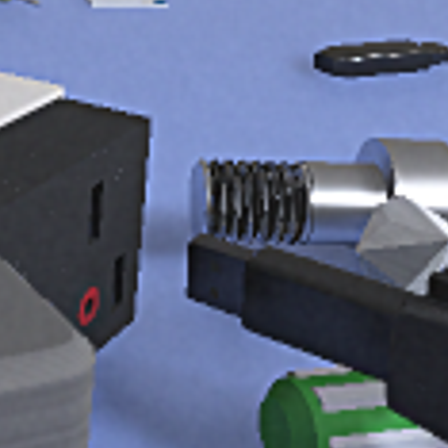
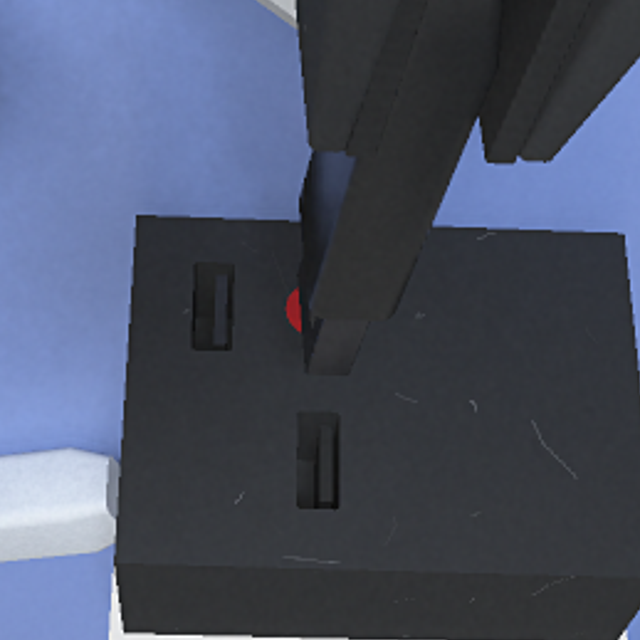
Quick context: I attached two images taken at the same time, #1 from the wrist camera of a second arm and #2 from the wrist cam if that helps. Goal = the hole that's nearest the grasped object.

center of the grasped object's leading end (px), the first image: (193, 265)
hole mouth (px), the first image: (95, 213)
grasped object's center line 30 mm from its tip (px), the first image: (353, 321)
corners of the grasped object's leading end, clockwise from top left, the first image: (188, 240), (201, 231), (198, 288), (185, 298)
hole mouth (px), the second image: (318, 459)
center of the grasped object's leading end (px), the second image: (322, 324)
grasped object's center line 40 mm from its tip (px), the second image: (416, 50)
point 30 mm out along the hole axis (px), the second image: (340, 311)
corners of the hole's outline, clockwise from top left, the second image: (297, 410), (339, 412), (339, 509), (296, 508)
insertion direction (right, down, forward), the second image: [-0.05, 0.43, 0.90]
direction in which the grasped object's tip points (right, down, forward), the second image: [-0.16, 0.42, 0.89]
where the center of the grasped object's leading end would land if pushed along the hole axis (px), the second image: (310, 420)
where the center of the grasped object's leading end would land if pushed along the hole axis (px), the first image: (95, 235)

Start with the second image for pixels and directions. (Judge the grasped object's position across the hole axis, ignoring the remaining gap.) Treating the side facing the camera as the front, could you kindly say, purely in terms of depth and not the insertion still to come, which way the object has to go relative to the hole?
Toward the front

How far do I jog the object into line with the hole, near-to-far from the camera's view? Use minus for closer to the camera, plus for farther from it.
-4.8 mm

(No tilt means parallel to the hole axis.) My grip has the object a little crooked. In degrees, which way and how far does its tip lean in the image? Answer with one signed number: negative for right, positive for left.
6.4°

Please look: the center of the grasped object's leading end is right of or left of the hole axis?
left

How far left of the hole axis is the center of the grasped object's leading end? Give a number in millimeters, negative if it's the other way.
+1.5

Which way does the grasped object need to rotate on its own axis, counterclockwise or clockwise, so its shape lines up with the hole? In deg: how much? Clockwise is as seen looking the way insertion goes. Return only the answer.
clockwise, 4.6 degrees
